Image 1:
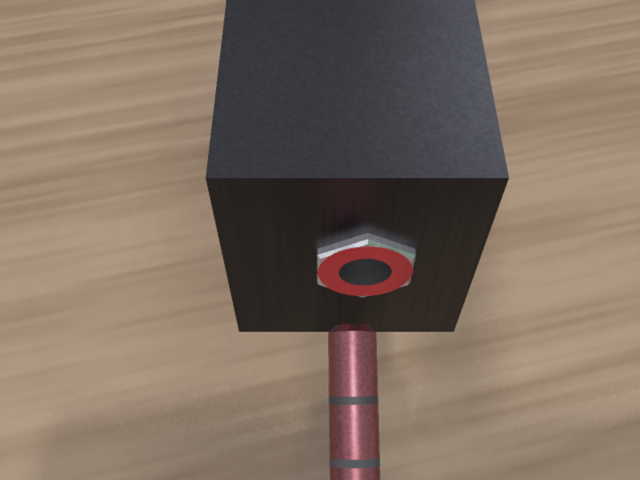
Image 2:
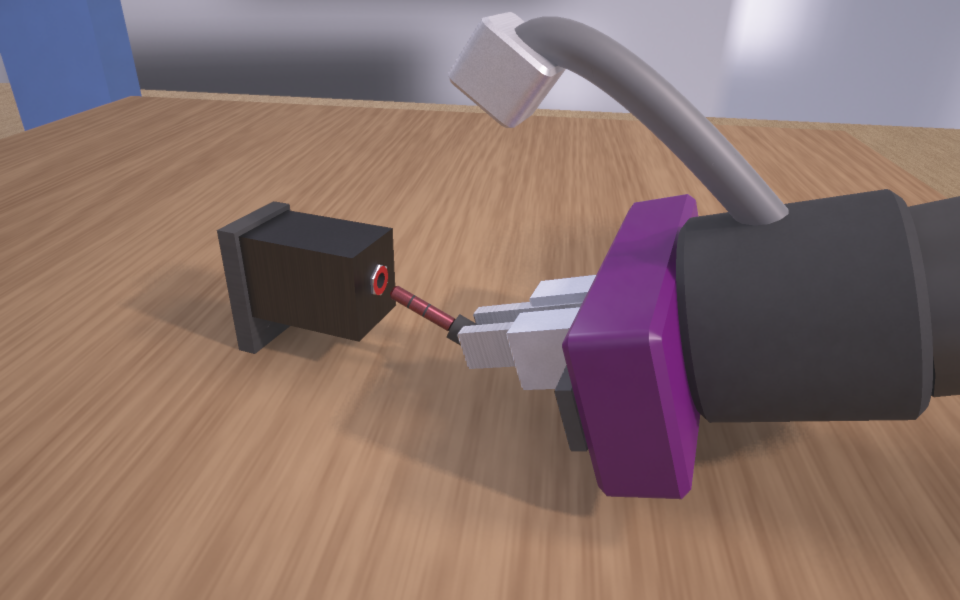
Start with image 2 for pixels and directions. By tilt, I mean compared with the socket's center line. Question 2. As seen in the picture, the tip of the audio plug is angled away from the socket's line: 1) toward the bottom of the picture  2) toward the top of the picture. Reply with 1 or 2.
2
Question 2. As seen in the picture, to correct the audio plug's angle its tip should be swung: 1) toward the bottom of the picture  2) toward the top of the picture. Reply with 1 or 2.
1
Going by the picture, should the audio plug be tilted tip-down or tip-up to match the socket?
tip-down
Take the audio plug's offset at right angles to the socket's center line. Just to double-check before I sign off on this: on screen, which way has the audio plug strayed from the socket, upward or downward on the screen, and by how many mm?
Downward, 3.4 mm
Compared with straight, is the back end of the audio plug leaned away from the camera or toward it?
Away from the camera
